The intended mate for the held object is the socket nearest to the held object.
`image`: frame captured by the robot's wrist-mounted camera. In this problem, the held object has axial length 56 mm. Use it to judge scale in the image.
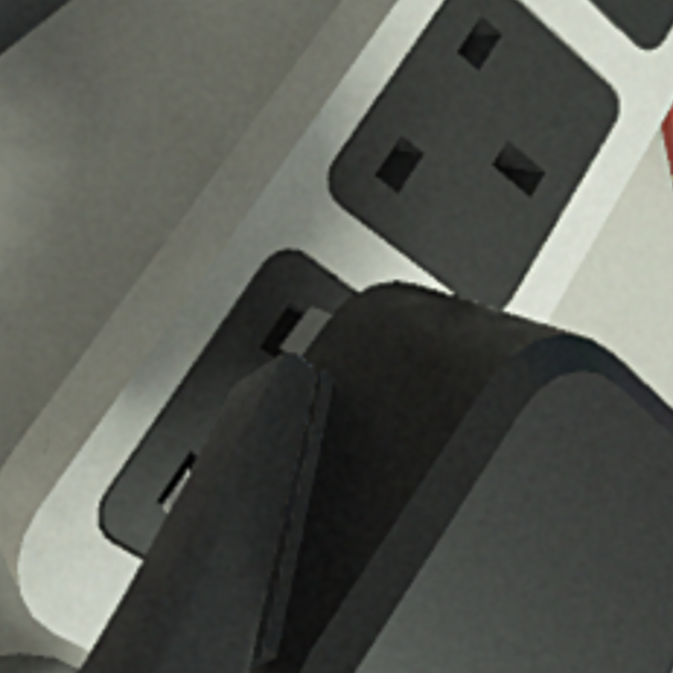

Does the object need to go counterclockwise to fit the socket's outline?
Yes
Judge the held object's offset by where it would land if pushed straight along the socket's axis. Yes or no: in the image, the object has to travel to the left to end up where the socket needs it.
No
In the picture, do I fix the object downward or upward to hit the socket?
Fix it downward in the picture.
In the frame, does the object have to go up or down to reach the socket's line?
It has to go down in the frame.
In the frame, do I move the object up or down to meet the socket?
down
